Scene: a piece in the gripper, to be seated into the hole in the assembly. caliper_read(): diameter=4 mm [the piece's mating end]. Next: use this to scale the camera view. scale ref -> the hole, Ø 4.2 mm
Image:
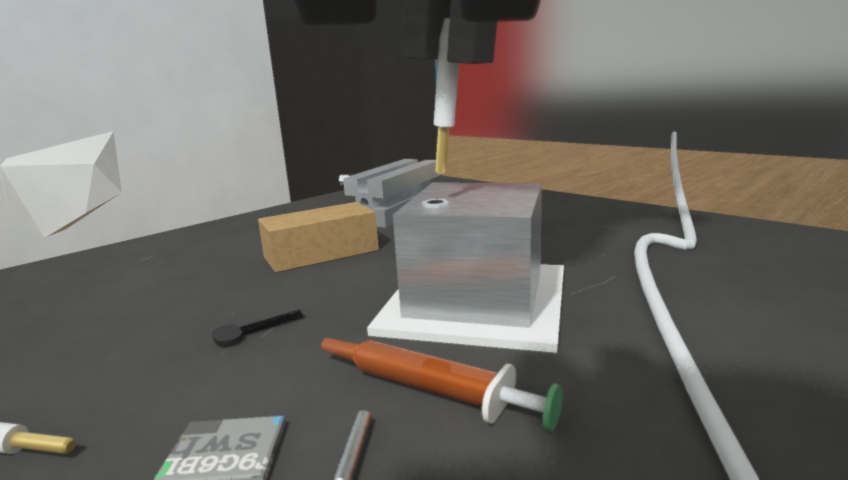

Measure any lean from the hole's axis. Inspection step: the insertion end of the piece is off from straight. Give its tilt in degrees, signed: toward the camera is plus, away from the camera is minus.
-4°

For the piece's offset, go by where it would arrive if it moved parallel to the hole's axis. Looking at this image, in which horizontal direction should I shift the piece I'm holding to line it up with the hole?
To the left.

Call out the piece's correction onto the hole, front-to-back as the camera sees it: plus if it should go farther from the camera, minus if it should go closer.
-3.7 mm

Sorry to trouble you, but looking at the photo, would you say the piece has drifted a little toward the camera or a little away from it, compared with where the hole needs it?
away

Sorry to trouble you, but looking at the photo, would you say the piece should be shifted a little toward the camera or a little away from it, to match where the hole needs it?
toward

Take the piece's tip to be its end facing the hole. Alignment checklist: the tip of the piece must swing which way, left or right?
right
